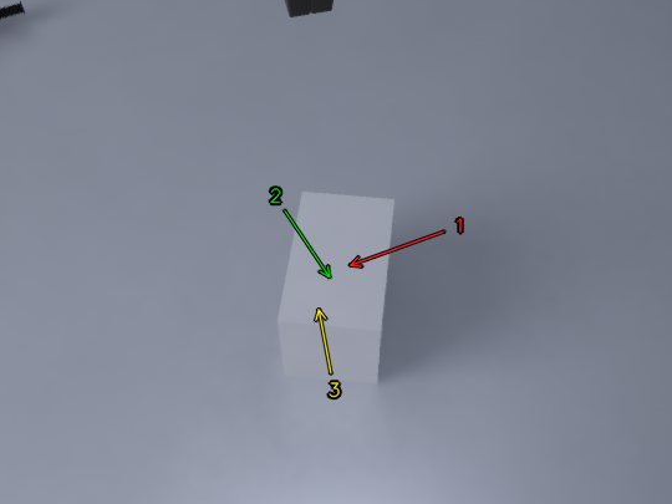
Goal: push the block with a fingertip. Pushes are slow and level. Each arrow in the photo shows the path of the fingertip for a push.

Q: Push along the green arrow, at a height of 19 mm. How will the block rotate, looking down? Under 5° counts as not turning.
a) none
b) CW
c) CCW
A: b
